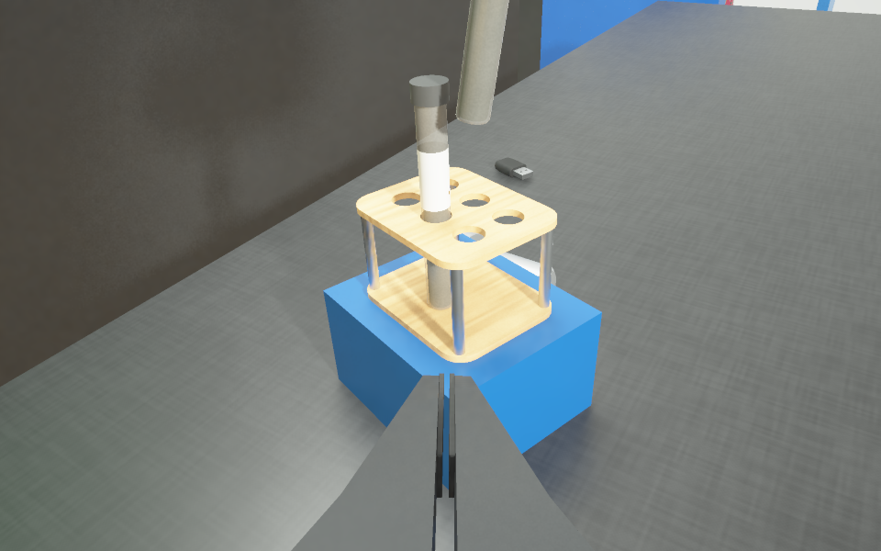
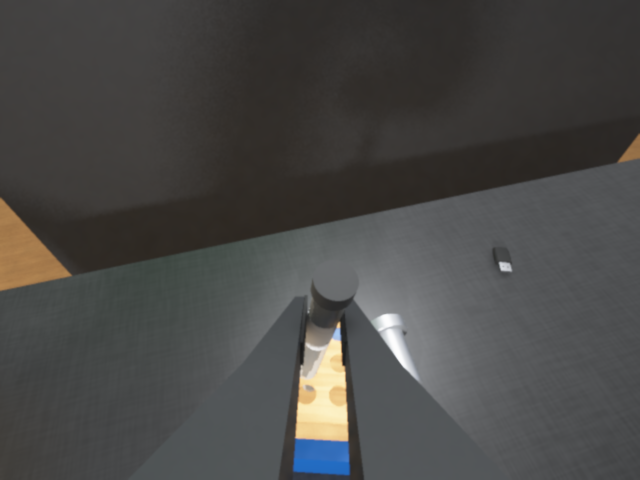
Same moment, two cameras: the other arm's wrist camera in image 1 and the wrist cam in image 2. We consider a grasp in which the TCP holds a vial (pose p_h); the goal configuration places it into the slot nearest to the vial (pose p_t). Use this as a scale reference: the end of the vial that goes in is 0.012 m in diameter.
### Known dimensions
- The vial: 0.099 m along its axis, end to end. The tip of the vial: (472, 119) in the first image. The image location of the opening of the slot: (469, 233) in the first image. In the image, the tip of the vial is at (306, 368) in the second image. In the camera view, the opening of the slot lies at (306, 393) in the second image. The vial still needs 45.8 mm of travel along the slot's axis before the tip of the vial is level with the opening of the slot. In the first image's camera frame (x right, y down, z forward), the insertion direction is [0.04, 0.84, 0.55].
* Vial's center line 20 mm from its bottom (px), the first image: (480, 60)
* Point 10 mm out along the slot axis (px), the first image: (468, 211)
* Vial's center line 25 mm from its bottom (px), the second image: (311, 353)
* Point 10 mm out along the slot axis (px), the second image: (305, 388)
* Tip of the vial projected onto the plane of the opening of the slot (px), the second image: (308, 395)
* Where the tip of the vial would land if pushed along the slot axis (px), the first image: (474, 233)

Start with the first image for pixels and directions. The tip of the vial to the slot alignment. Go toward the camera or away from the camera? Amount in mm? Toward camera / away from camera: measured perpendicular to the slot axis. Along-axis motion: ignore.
0.0 mm

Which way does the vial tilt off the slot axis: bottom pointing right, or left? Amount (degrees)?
9° left

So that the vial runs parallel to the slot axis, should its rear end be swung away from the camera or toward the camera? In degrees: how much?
1° toward
